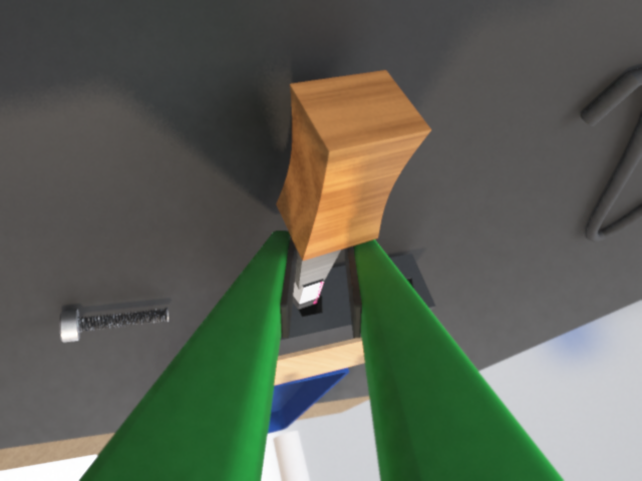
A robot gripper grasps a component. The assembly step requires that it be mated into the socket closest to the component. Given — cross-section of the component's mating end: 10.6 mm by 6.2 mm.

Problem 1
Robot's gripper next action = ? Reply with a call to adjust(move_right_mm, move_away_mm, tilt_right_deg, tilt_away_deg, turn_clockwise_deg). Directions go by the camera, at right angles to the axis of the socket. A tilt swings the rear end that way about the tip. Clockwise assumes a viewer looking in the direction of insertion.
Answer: adjust(3.1, 3.0, 0, 0, 8)
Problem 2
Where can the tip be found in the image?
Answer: (303, 302)
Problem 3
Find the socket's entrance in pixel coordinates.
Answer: (310, 306)
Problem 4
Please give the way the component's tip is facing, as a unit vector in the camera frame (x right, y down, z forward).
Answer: [-0.16, 0.54, 0.83]
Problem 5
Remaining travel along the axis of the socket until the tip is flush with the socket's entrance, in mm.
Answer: 7.6 mm
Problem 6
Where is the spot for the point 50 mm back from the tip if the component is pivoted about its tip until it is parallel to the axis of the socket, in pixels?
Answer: (324, 230)
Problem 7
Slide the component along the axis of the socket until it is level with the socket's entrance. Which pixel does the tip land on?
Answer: (300, 310)
